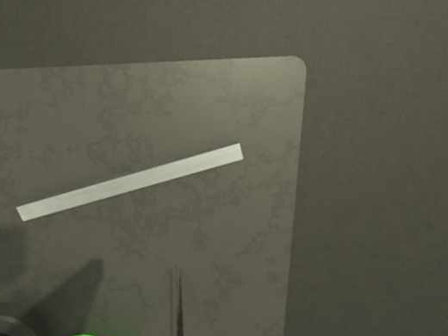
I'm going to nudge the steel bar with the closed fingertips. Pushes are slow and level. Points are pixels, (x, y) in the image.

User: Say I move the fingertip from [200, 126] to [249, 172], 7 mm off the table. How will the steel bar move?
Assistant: It slides, and turns clockwise by about 15° (seen from above).
